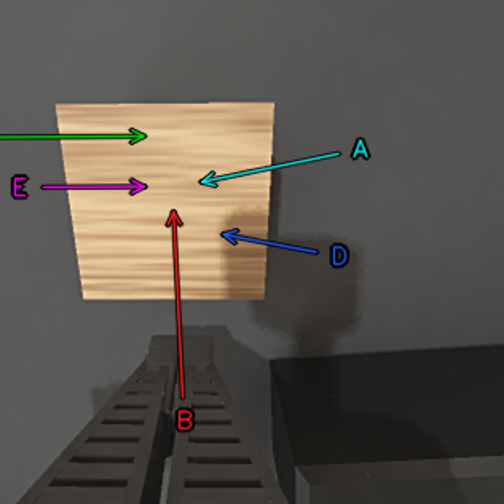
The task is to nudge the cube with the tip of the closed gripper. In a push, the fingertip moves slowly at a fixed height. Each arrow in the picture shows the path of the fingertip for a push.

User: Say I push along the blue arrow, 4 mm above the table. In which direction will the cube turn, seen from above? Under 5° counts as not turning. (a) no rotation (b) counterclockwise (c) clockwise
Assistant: c
